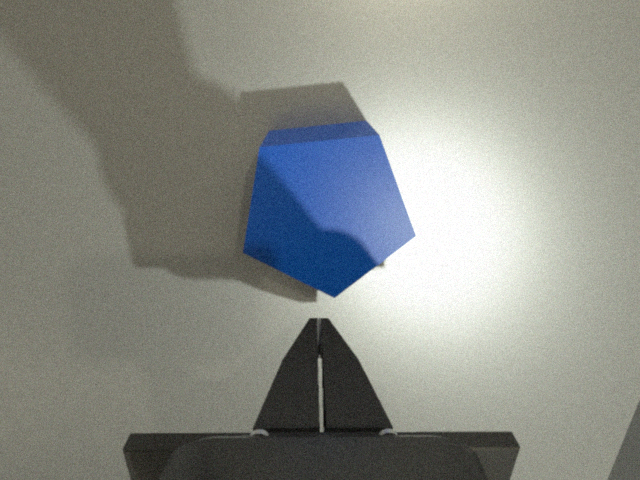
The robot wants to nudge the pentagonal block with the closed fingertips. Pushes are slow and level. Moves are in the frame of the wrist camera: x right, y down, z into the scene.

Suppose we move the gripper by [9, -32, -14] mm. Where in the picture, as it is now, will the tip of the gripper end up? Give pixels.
[341, 252]

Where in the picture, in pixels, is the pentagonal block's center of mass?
[325, 202]

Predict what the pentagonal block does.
It slides, and turns counterclockwise by about 10° (seen from above).

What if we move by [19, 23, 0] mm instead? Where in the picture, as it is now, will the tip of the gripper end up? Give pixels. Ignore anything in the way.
[362, 377]
